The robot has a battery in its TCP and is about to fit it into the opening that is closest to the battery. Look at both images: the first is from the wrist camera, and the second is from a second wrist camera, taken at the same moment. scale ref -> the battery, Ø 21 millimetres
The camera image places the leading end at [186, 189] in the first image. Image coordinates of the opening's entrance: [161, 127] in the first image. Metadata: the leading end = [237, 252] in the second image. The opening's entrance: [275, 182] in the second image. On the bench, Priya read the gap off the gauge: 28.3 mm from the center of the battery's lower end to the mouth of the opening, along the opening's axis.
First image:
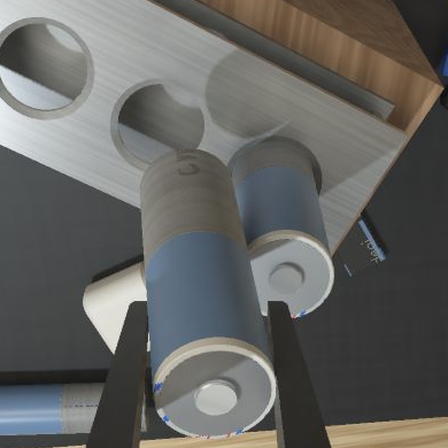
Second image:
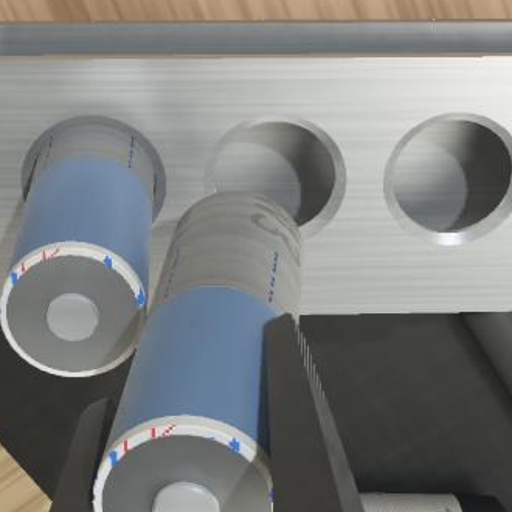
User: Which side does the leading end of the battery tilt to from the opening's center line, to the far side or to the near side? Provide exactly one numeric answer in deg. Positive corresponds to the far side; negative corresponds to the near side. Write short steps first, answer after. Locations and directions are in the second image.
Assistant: Leading end at [237, 252]
50 mm back along its center line: [205, 415]
If it were straight, that would be at [251, 424]
The difference has a component of 13.3 px to the near side
At about 6.84 px/mm, that's 13.3 / 6.84 = 1.9 mm
Its tail end leans asin(1.9 / 50) = 2° that way, so its leading end points to the far side
=> 2

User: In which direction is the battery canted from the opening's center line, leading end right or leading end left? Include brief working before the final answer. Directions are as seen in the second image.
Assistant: Leading end at [237, 252]
50 mm back along its center line: [205, 415]
If it were straight, that would be at [251, 424]
The difference has a component of 44.6 px left
At about 8.09 px/mm, that's 44.6 / 8.09 = 5.5 mm
Its tail end leans asin(5.5 / 50) = 6° that way, so its leading end points right
=> right

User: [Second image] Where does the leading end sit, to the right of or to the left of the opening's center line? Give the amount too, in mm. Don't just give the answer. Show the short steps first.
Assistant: Leading end at [237, 252], opening at [275, 182]
Gap along the axis ≈ 28.3 mm
Pushed straight in, it lands at [232, 183]
Its miss has a component of 42.8 px left
Scale that way ≈ 5.69 px/mm
Offset = 42.8 / 5.69 = 7.5 mm
=> 7.5 mm left
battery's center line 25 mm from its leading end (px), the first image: [195, 249]
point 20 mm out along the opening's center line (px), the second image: [282, 229]
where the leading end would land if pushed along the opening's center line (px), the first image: [188, 140]
